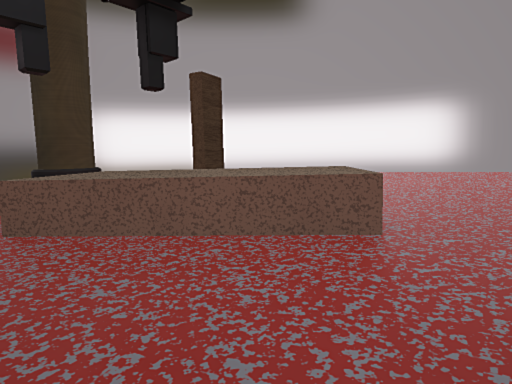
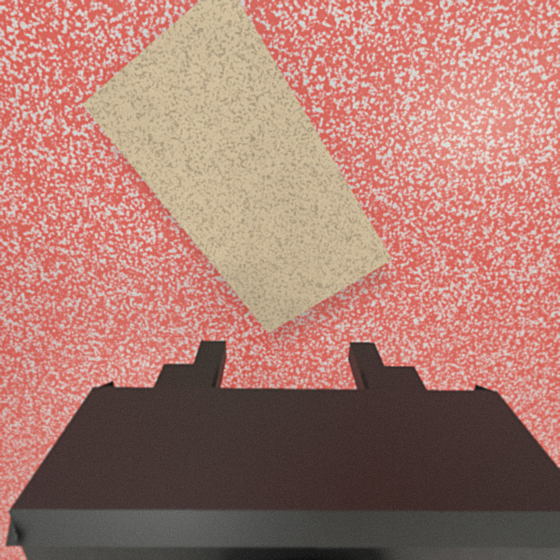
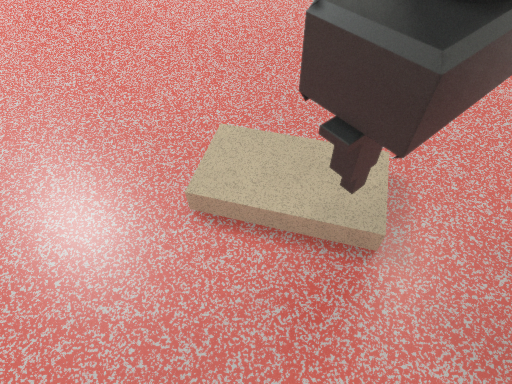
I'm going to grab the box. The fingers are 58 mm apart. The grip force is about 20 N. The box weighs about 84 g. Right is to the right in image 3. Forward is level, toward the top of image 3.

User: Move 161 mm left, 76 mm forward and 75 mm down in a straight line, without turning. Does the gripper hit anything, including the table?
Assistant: Yes
